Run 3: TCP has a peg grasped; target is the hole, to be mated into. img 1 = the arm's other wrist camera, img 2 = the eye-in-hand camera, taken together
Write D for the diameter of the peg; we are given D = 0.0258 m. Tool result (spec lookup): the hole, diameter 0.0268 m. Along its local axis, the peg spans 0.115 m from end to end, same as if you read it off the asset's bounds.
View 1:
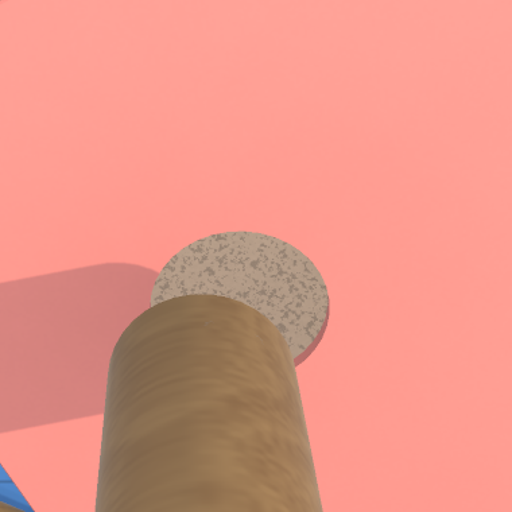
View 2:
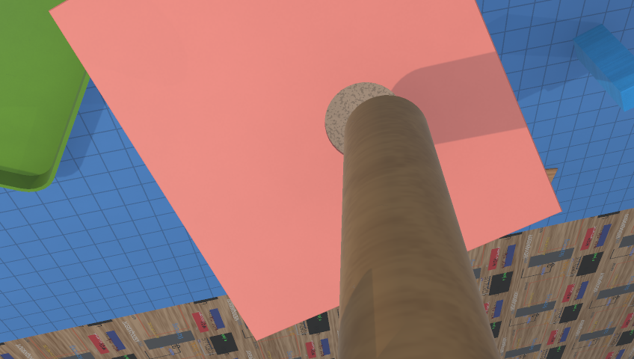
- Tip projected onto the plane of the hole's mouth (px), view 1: [200, 310]
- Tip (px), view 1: [201, 380]
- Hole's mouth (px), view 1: [239, 309]
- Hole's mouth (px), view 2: [365, 122]
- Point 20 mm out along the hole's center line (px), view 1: [245, 396]
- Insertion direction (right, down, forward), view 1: [0.05, -0.34, 0.94]
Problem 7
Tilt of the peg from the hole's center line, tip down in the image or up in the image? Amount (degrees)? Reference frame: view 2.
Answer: Up, 7°
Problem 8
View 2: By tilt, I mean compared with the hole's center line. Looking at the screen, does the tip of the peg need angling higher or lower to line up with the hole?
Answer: Lower
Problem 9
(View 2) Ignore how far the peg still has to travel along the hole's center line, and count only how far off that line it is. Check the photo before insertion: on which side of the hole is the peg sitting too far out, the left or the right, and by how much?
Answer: The right, 5.9 mm
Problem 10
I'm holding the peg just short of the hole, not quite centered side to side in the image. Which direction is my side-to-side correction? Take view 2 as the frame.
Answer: Leftward.
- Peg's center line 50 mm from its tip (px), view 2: [397, 218]
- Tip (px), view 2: [386, 135]
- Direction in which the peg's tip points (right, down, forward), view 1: [0.04, -0.22, 0.97]
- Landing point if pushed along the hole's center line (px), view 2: [382, 122]
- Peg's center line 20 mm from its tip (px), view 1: [205, 468]
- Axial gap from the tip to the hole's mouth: 16.5 mm
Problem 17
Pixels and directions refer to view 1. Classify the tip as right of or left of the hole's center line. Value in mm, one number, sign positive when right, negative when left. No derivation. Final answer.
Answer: -5.9
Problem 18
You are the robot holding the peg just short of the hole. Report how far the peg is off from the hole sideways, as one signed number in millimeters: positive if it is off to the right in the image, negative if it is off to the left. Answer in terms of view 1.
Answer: -5.9 mm
